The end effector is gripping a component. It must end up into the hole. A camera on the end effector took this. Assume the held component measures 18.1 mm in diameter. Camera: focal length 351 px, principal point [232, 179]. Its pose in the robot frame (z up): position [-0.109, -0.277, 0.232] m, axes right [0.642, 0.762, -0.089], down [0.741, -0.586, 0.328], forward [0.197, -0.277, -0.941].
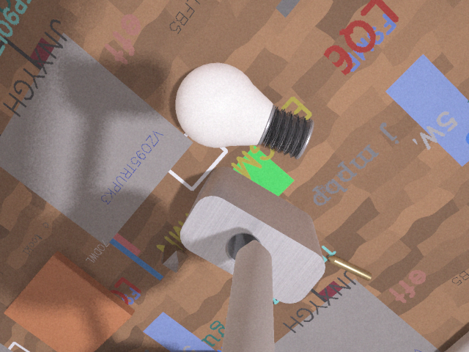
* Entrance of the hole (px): [243, 249]
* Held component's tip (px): [254, 243]
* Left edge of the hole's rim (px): [227, 247]
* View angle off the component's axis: 30°
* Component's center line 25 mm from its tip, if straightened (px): [253, 270]
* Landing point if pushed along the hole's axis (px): [255, 236]
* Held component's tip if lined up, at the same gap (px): [243, 257]

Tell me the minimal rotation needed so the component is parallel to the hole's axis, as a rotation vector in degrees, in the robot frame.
[0, 0, 0]

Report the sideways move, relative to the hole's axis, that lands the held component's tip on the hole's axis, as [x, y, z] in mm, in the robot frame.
[2.5, -10.2, 0.0]

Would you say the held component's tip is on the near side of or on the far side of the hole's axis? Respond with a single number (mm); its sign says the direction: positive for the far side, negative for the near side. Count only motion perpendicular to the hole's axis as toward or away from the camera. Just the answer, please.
-9

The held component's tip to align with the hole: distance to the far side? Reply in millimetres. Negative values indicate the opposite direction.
9

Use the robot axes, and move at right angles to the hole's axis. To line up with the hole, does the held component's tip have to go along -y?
Yes

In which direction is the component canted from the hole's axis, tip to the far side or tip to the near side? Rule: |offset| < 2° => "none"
none

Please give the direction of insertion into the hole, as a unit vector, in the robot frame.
[0.00, 0.00, -1.00]
